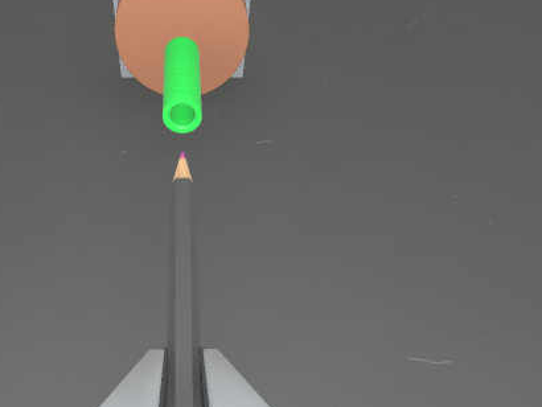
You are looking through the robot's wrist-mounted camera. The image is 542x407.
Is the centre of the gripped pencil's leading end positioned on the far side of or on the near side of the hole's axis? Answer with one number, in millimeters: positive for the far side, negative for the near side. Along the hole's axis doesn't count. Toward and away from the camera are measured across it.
0
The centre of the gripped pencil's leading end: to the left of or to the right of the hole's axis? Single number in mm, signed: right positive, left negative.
0
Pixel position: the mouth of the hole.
(182, 116)
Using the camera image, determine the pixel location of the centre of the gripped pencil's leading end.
(182, 152)
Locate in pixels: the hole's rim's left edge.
(169, 116)
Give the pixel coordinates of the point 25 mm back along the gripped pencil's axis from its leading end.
(182, 209)
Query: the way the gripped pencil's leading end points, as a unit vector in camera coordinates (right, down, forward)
[-0.02, -0.81, 0.58]
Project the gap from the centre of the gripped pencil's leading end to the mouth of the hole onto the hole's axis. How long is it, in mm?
19 mm
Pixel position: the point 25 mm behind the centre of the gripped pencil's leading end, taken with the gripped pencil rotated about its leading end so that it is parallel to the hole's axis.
(182, 209)
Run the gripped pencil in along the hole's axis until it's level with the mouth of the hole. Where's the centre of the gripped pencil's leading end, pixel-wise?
(182, 116)
